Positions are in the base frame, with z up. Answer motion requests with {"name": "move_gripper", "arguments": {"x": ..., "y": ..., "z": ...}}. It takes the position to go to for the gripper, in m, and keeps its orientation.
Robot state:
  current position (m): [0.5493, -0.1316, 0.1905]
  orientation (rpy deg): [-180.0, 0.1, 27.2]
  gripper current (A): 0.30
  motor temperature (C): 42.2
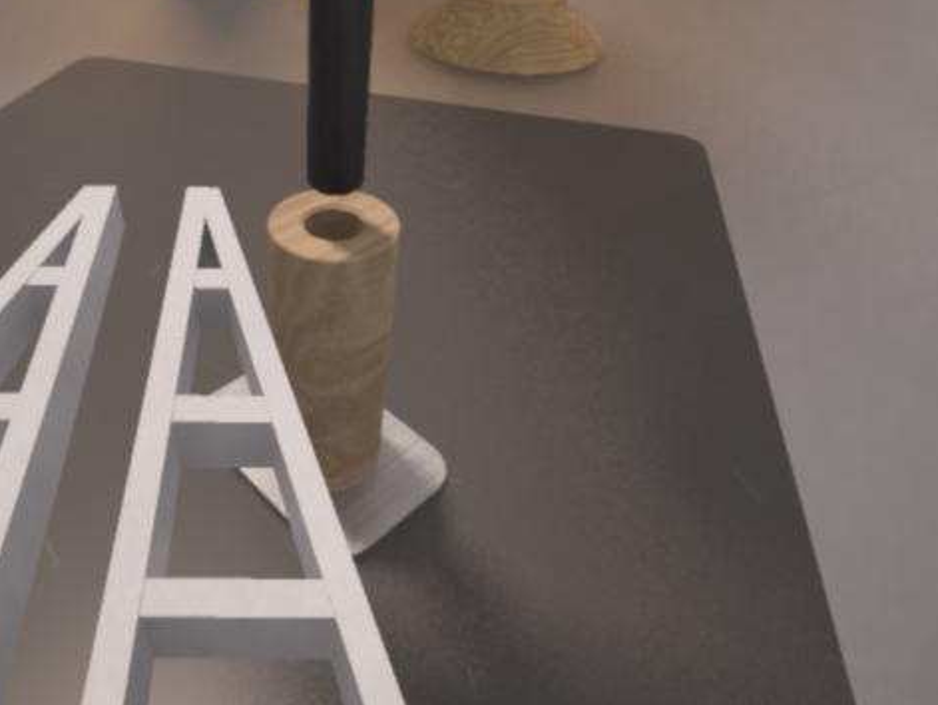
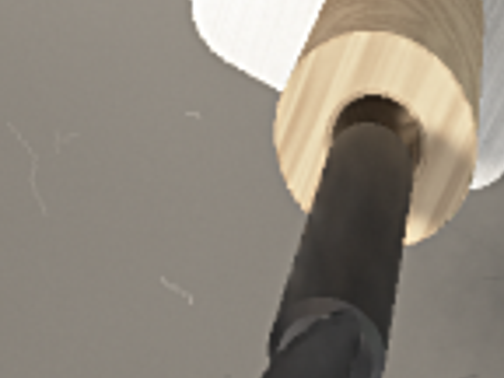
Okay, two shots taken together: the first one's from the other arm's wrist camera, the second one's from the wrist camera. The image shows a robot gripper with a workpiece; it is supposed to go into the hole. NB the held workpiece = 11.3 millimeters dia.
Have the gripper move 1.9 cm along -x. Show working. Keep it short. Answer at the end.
Now at [0.5493, -0.1316, 0.1905]
Move by [-0.0190, 0.0000, 0.0000]
x: 0.5493 - 0.0190 = 0.5303
y: -0.1316 + 0.0000 = -0.1316
z: 0.1905 + 0.0000 = 0.1905
Answer: {"name": "move_gripper", "arguments": {"x": 0.5303, "y": -0.1316, "z": 0.1905}}

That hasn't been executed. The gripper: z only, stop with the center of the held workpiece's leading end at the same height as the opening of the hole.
{"name": "move_gripper", "arguments": {"x": 0.5493, "y": -0.1316, "z": 0.1818}}

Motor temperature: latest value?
42.2 C
